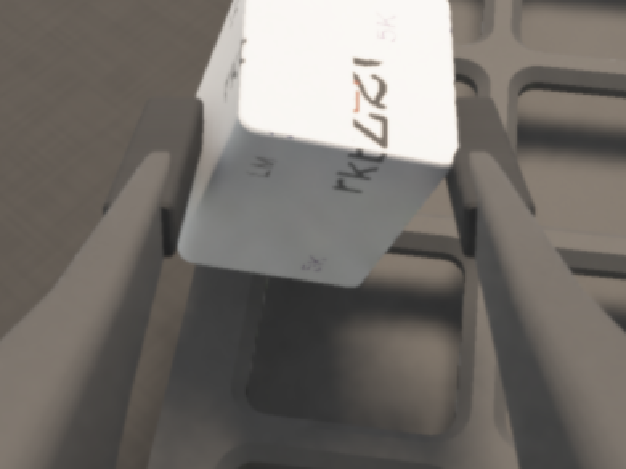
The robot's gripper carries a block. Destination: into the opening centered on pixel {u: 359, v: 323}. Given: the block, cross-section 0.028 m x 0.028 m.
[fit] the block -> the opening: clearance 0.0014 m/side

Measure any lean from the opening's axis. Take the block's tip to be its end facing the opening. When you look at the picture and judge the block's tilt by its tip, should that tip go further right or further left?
The tip should go further right.

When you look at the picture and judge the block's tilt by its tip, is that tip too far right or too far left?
The tip is too far left.

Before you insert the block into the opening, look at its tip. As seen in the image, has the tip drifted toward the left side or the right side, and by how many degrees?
The left side, 17.7 degrees

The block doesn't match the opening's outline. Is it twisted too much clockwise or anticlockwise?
anticlockwise

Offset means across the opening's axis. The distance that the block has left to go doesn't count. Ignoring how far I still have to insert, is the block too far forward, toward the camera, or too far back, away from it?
It's too far back.

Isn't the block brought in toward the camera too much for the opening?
No

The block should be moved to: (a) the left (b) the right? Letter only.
b

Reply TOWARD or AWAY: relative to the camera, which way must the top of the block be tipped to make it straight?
AWAY

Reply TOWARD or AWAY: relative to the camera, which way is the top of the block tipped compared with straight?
TOWARD
